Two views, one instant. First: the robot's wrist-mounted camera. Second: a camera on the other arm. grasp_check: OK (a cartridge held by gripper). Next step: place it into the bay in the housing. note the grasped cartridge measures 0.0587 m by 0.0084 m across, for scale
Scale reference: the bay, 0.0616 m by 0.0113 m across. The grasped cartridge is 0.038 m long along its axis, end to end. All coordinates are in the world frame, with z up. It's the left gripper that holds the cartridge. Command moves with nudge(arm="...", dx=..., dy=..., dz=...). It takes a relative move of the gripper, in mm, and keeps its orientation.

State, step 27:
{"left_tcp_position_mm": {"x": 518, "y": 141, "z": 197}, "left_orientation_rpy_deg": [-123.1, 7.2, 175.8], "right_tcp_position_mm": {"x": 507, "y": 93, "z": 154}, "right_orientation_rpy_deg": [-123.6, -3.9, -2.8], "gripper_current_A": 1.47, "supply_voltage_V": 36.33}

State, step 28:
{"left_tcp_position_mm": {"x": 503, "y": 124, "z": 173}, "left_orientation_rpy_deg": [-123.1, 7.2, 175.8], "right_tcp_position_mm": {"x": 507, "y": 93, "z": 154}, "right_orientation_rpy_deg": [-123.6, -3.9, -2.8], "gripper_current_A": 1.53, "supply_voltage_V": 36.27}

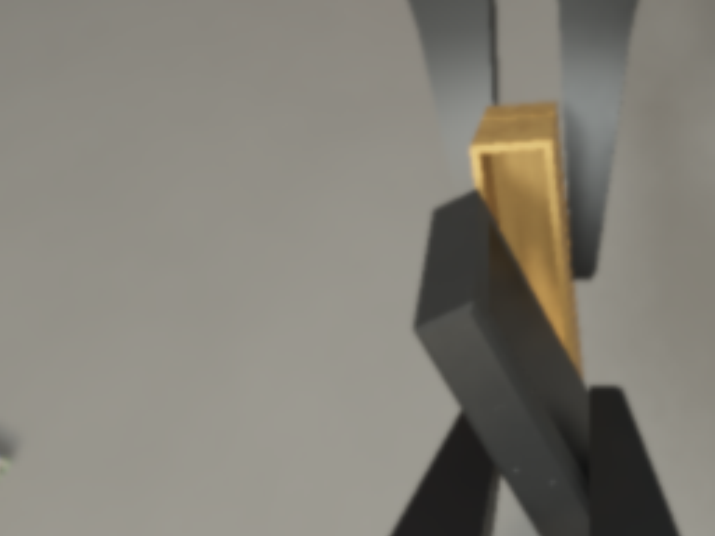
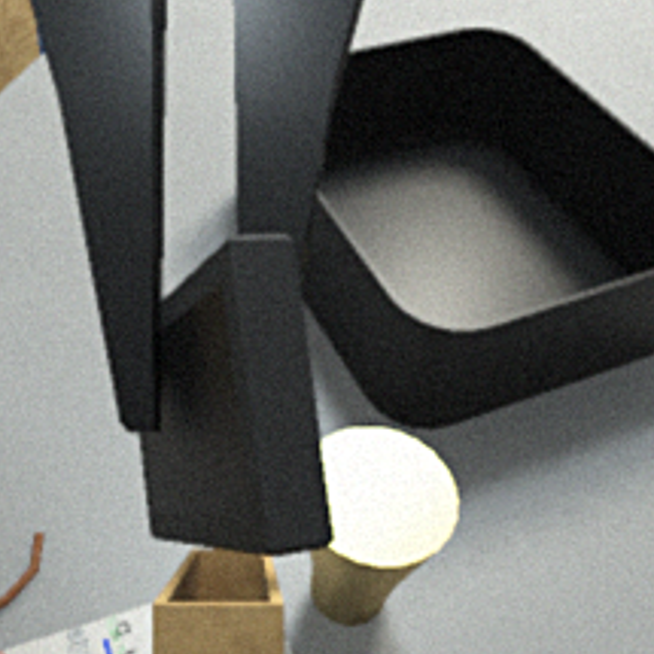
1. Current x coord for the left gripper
503 mm
